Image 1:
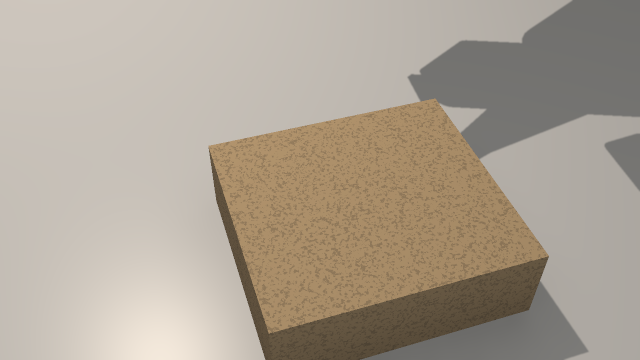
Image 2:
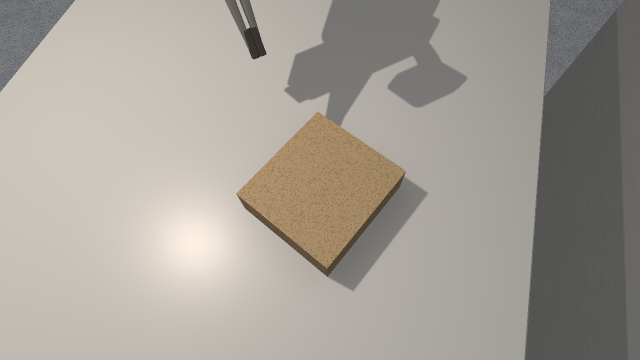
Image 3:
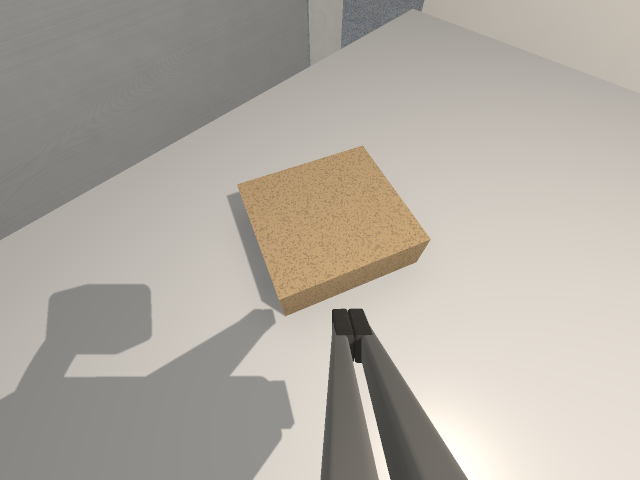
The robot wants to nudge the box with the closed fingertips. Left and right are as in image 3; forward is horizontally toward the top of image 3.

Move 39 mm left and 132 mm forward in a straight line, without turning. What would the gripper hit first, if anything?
Nothing
